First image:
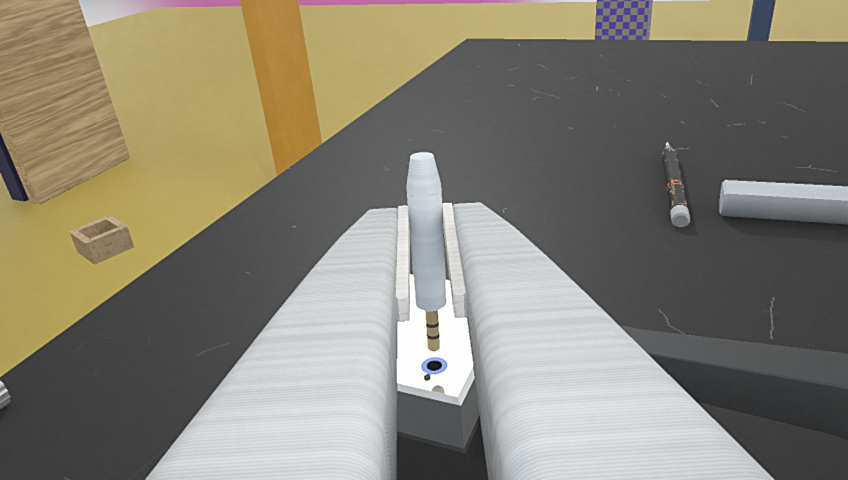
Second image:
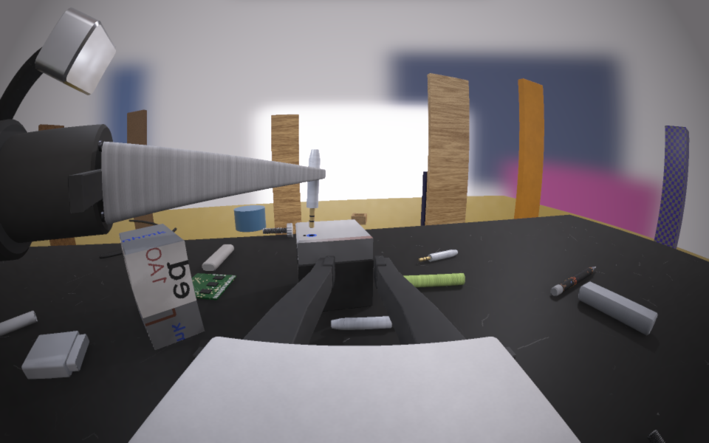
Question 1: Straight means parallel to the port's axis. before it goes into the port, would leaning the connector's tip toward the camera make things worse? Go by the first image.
yes
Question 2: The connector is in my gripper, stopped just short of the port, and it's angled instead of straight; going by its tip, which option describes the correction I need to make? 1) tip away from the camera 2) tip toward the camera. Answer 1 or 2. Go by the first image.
1
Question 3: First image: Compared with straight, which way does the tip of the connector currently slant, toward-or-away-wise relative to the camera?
Toward the camera
